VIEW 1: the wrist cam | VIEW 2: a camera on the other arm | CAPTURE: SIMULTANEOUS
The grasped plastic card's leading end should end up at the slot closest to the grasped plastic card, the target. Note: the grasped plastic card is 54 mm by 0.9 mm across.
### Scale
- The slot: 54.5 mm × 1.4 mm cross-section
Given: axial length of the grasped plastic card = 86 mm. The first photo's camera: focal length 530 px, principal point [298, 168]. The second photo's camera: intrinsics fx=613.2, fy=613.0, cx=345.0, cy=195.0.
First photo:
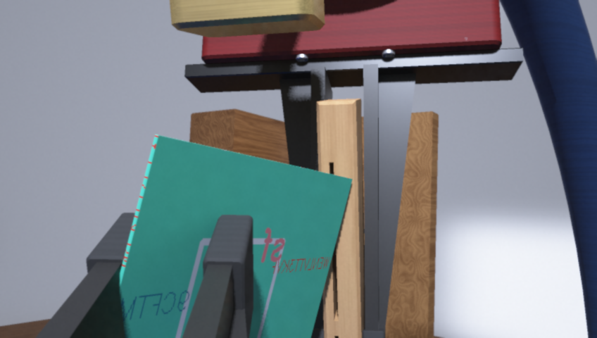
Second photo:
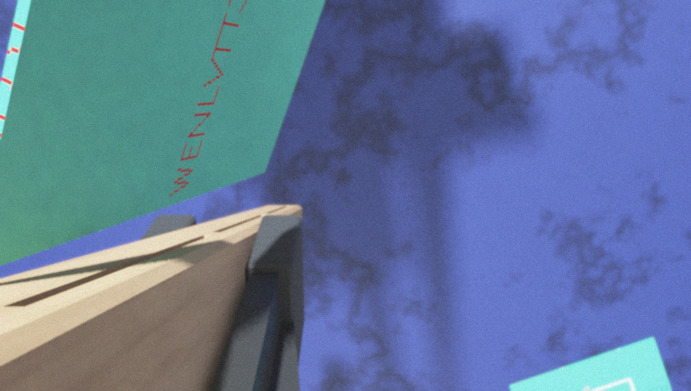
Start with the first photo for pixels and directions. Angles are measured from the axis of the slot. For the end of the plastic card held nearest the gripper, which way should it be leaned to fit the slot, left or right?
right

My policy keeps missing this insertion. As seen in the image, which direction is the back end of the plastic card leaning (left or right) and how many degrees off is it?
Left, 24.6 degrees

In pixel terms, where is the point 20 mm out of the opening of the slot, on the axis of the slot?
[327, 262]

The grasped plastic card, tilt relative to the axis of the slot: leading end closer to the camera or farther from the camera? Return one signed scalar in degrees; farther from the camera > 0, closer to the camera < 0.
7.3

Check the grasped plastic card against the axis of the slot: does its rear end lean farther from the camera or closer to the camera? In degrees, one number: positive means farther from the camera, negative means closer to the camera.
-7.3

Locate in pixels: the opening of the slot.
[333, 243]

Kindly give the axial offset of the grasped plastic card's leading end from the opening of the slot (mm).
5.4 mm

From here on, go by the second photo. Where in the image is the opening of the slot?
[150, 256]

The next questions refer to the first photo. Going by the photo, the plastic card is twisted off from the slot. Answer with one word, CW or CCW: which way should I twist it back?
CCW

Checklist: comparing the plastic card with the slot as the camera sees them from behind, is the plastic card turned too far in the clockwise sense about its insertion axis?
Yes

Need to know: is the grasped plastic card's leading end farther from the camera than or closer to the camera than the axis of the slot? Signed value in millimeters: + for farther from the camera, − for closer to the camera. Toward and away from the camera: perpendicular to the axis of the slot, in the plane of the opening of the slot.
3.7

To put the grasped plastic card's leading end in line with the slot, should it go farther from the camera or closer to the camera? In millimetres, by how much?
Closer, 3.7 mm

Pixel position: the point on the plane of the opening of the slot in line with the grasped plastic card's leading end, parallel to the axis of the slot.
[332, 254]

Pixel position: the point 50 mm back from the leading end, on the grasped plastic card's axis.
[237, 266]

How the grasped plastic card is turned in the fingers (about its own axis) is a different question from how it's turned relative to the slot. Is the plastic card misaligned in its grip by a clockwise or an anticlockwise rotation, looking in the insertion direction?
Clockwise

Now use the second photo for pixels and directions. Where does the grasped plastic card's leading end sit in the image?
[167, 205]

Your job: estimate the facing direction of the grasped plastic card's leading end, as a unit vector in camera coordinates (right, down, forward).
[-0.35, 0.90, 0.27]

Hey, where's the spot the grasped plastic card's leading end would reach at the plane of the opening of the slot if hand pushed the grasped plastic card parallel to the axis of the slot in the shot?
[167, 252]

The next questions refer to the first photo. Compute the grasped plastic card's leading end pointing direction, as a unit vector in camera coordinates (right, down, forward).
[0.50, 0.11, 0.86]

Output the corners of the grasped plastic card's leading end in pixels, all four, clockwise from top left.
[349, 182], [351, 183], [311, 335], [309, 334]

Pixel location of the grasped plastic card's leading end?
[330, 259]

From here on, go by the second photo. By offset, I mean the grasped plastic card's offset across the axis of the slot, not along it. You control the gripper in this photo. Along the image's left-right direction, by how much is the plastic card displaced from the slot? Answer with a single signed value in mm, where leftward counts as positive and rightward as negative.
-1.8 mm

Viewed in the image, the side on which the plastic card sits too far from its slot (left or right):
Right
